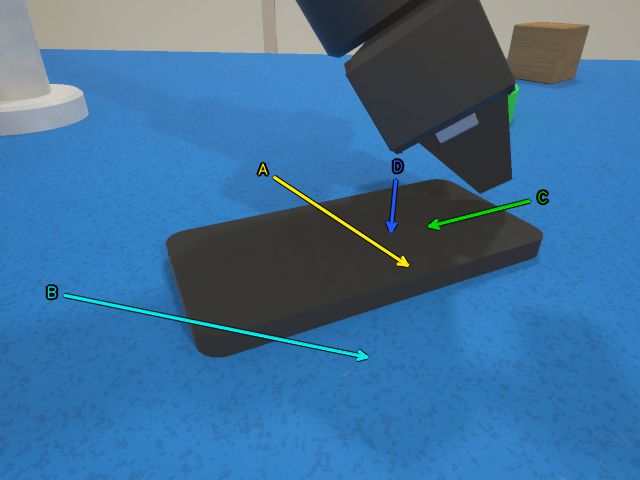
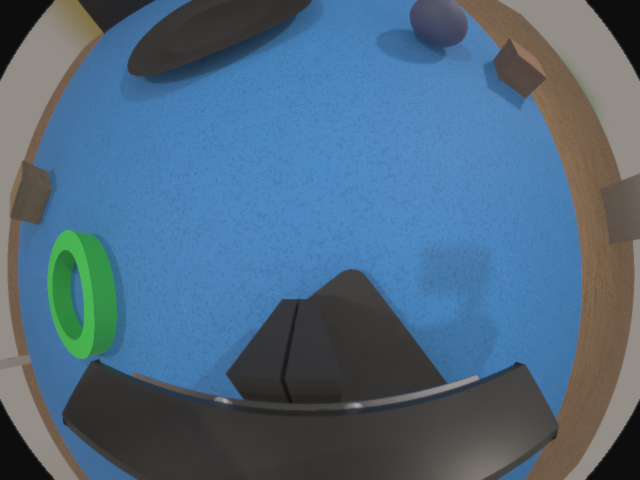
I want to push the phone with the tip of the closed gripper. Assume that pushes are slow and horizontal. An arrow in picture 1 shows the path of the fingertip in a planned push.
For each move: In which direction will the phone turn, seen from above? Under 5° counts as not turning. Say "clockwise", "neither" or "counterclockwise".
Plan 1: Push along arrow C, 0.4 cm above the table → neither
